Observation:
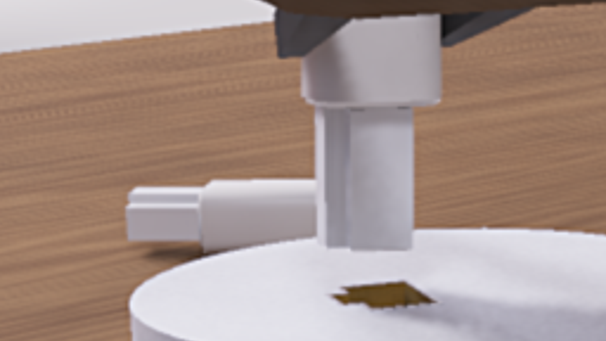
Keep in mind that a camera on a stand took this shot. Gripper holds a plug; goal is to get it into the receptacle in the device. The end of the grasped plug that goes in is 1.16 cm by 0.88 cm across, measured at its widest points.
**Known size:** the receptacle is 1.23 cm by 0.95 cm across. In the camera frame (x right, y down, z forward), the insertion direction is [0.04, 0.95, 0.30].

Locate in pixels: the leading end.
(371, 244)

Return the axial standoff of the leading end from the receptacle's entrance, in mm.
5.4 mm

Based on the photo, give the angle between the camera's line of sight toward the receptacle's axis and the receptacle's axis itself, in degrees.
77.6 deg

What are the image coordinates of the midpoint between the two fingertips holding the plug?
(358, 34)

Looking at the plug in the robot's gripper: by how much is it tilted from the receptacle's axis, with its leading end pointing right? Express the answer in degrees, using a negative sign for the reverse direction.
-1.5

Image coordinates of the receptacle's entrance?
(388, 295)

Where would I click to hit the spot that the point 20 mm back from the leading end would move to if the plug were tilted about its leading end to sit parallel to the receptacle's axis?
(365, 56)

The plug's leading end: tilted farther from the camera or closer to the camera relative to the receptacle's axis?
closer

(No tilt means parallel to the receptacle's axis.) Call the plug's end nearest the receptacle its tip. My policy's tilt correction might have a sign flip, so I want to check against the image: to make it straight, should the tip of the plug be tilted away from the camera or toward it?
The tip should be tilted away from the camera.

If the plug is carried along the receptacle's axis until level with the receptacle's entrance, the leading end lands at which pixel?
(373, 294)

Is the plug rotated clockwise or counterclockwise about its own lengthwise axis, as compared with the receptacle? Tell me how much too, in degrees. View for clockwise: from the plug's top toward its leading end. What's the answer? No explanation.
clockwise, 4.7 deg

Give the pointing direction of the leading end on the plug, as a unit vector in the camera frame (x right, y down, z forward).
[0.01, 0.97, 0.23]

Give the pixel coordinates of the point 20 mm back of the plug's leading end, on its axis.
(370, 54)
